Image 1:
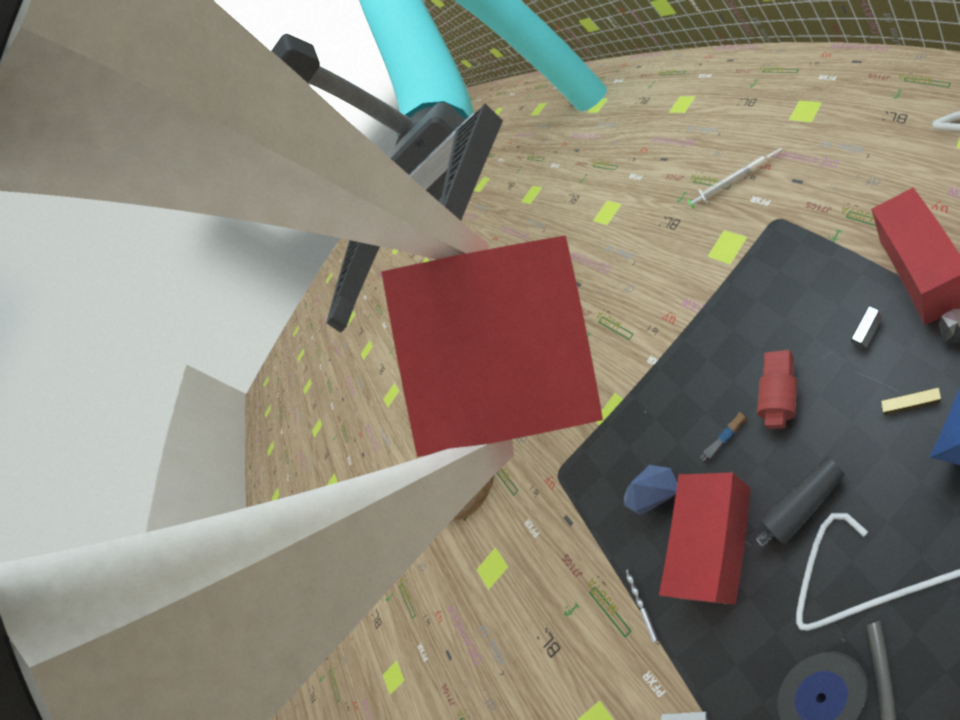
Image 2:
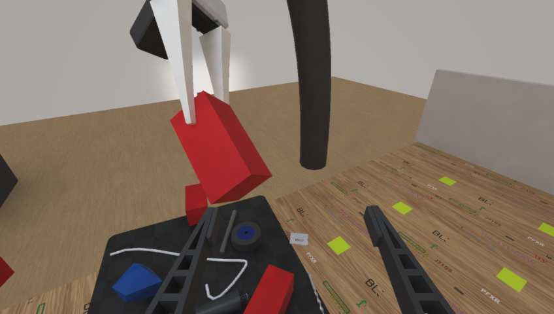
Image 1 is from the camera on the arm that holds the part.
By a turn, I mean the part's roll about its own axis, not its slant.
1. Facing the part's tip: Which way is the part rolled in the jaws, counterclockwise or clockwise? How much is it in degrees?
4 degrees clockwise
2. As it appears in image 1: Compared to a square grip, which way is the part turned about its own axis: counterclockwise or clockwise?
Counterclockwise
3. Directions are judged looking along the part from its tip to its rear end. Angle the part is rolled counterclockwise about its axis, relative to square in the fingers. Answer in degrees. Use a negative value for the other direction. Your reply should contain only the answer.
-4
